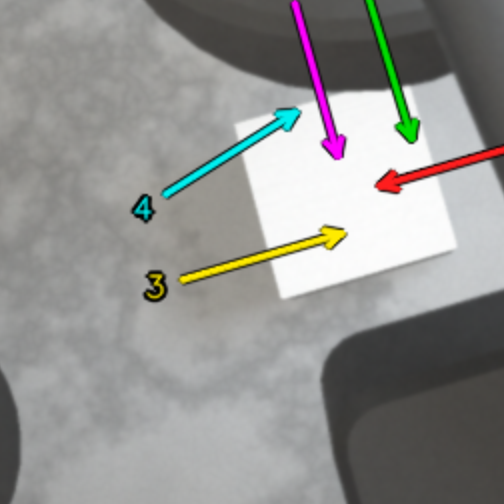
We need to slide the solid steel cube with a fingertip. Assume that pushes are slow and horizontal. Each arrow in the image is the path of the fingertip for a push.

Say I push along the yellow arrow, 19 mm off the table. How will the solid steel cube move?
It slides, and turns counterclockwise by about 20° (seen from above).
